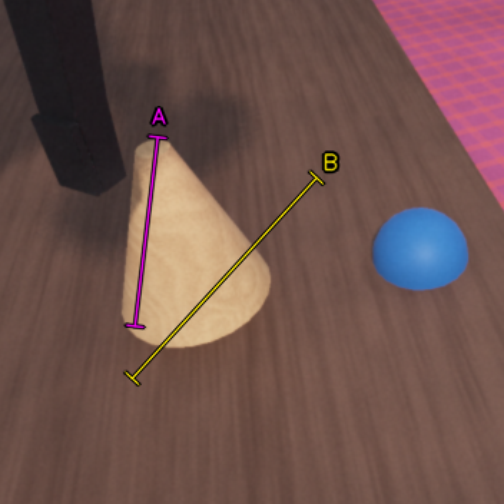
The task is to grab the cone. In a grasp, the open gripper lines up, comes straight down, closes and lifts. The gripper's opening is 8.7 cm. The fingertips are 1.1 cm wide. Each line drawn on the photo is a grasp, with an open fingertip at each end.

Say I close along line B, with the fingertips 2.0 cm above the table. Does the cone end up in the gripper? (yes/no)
no
